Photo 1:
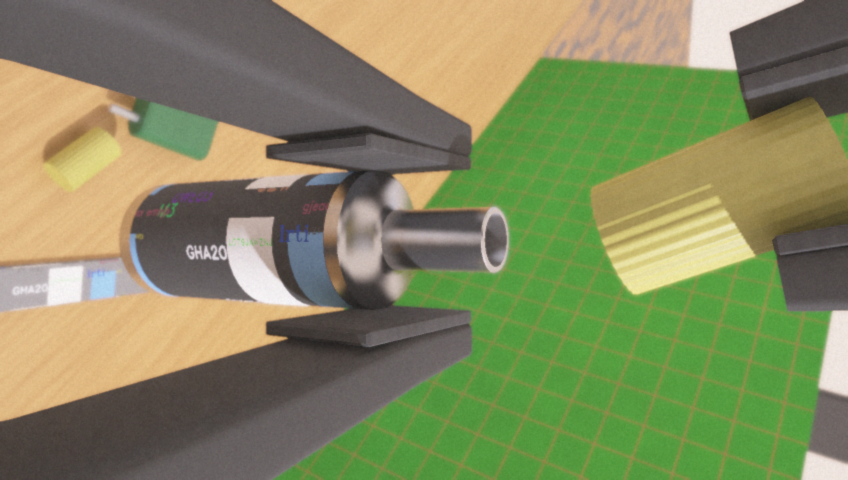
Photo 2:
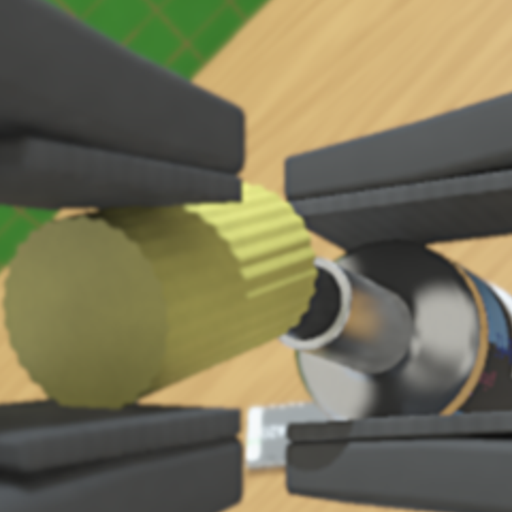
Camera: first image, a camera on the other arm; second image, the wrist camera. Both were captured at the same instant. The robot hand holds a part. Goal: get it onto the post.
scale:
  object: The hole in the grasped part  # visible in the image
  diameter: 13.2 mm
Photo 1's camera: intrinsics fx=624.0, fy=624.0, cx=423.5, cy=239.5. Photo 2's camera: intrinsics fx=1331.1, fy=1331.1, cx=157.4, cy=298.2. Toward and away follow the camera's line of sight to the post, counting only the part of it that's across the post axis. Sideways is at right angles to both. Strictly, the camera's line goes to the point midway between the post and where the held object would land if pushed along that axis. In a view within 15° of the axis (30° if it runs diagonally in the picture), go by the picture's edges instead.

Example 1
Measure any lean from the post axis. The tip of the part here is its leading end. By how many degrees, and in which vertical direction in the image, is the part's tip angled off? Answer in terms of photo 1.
20.6° down
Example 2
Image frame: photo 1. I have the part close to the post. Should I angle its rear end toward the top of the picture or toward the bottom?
Bottom
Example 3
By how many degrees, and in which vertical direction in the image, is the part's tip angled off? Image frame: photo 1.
20.6° down
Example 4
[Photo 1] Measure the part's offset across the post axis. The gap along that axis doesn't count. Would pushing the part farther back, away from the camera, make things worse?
No
